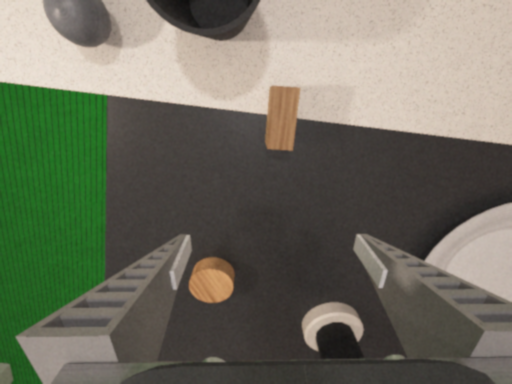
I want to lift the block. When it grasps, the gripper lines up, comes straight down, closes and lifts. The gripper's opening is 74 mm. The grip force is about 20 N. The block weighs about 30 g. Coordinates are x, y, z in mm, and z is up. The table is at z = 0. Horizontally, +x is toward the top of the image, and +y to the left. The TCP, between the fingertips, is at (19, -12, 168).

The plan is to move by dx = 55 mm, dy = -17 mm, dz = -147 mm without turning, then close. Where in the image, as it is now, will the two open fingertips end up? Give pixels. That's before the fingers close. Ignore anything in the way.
(239, 101) and (317, 102)

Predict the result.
It's held firmly, and lifts cleanly.

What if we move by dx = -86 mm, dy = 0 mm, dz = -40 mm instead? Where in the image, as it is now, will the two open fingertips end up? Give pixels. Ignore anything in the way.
(216, 306) and (314, 305)

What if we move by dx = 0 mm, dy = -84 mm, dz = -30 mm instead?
(351, 210) and (477, 210)

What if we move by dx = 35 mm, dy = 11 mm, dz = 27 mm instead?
(115, 194) and (375, 194)

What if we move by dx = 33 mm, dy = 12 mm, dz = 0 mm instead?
(152, 171) and (339, 171)

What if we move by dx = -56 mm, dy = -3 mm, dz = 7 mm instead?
(206, 341) and (348, 339)

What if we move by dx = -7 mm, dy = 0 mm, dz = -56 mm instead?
(212, 202) and (319, 202)

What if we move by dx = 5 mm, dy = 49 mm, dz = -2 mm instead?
(81, 230) and (247, 230)

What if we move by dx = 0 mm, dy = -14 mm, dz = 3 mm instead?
(220, 246) and (388, 245)
